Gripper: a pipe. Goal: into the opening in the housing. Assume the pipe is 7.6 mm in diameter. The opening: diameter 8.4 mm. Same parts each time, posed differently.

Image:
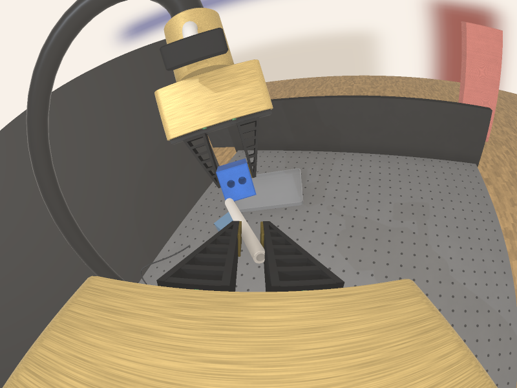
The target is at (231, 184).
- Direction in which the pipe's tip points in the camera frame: [-0.30, -0.29, 0.91]

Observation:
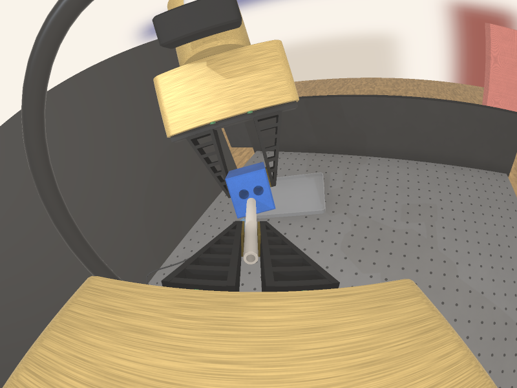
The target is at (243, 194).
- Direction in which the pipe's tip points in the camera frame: [-0.03, -0.29, 0.96]

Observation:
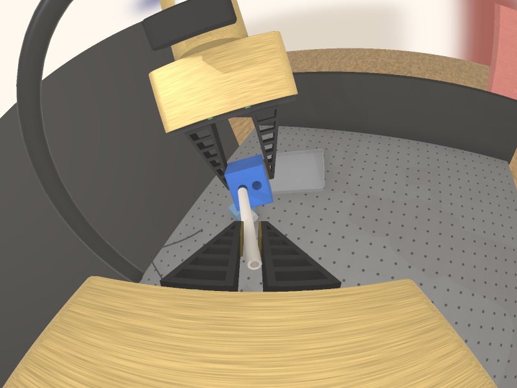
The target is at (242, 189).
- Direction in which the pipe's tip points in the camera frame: [-0.13, -0.44, 0.89]
